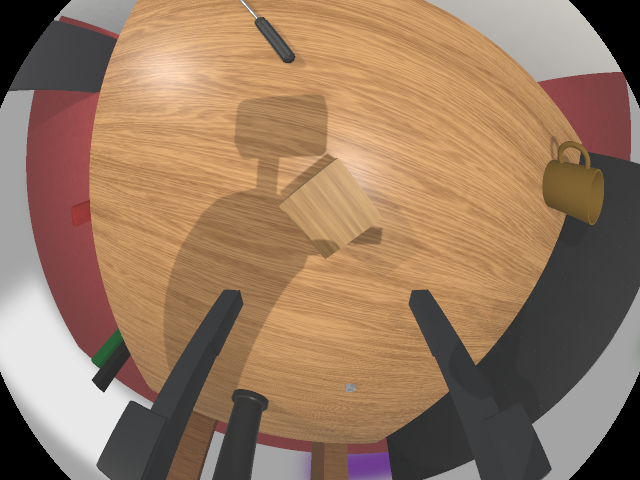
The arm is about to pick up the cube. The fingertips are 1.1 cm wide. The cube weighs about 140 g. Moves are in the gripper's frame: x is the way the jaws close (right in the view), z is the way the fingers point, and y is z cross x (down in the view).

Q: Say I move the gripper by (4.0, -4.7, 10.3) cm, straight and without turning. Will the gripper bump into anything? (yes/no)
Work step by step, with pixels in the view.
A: Path of the gripper's tip: (325, 300) to (367, 193)
Height above the table: 12.9 cm to 2.7 cm
After 7.9 cm, a finger hits the cube at (294, 224).
Answer: yes
